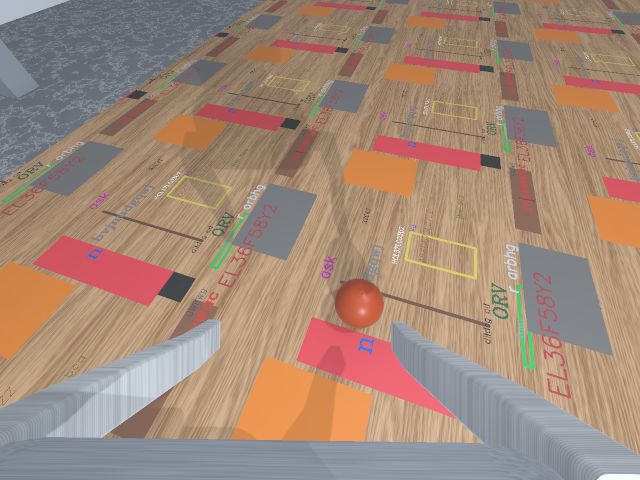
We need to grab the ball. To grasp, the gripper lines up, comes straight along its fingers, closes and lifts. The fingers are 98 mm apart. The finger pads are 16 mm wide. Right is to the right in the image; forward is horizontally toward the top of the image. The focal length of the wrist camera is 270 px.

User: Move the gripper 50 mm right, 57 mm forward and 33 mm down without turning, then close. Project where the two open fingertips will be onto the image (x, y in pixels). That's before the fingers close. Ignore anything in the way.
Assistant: (311, 272) and (434, 273)

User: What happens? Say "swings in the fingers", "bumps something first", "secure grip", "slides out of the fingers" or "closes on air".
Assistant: slides out of the fingers
